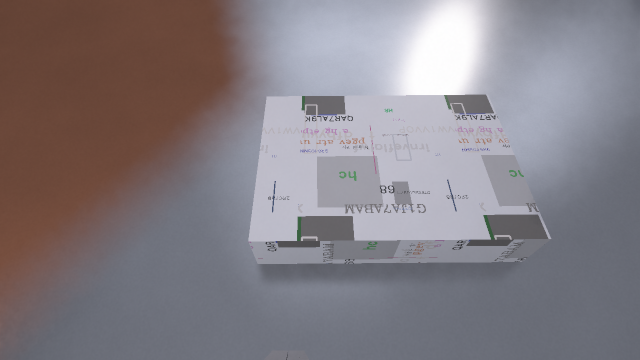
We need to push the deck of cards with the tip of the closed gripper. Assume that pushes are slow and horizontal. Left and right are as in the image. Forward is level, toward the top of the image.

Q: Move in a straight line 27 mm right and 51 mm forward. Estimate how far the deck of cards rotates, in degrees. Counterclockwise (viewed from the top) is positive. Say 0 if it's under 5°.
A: 0

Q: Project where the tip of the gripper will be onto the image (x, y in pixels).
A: (368, 207)

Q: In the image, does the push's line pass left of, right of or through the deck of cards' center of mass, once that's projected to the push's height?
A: Through it
